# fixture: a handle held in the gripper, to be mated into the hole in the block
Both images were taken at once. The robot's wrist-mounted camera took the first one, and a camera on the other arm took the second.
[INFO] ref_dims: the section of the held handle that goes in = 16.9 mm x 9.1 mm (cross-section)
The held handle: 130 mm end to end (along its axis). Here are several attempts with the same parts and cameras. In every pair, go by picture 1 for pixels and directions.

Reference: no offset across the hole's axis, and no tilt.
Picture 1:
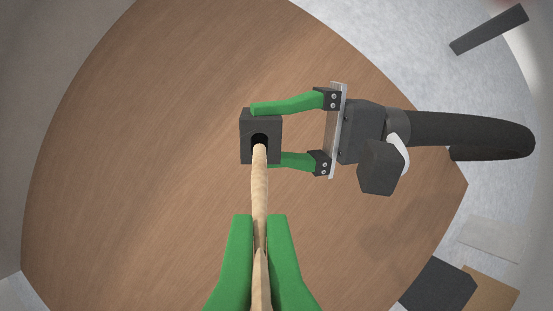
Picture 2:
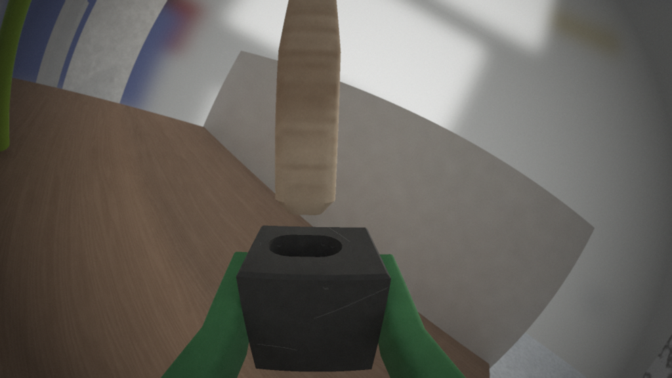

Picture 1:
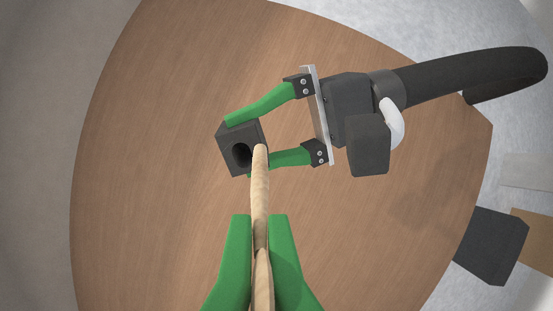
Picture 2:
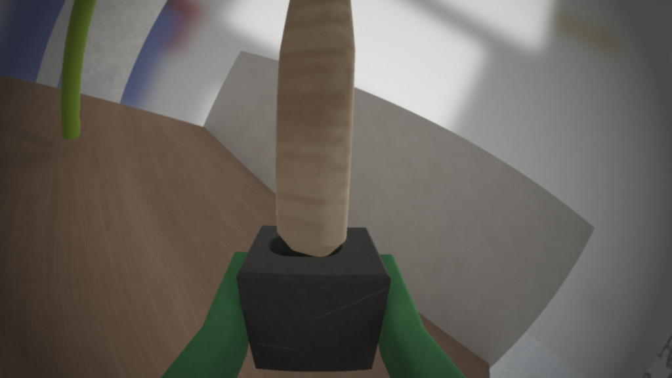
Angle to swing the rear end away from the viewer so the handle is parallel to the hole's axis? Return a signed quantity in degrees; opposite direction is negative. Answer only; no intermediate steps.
0

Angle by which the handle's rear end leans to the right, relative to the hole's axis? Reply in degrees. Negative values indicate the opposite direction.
0

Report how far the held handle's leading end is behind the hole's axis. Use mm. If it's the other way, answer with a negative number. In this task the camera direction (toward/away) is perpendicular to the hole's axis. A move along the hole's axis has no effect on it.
-7

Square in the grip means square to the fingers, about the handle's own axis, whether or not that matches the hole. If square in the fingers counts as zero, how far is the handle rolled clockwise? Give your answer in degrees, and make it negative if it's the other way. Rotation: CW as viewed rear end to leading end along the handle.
9
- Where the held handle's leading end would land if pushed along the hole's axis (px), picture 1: (259, 148)

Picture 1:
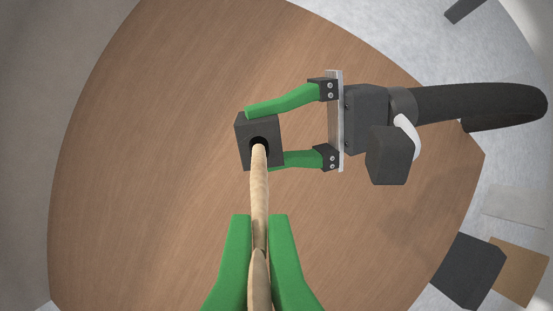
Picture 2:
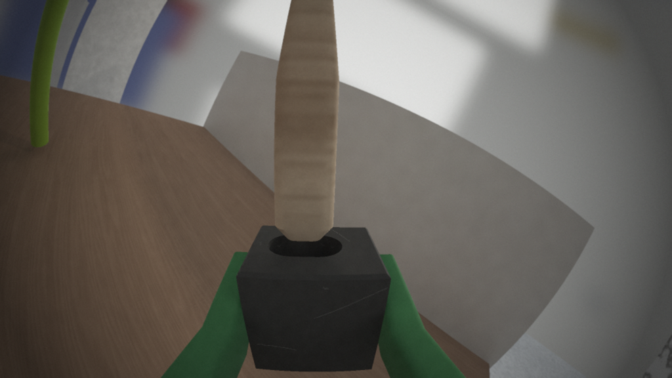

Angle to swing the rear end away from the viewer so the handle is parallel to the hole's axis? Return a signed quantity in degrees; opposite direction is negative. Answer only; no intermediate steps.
0

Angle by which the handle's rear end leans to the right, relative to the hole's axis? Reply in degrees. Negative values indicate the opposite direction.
0

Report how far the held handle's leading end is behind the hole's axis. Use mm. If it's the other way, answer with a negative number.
0

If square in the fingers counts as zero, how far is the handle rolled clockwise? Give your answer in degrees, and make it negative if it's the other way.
-9
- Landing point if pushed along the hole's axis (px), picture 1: (259, 150)
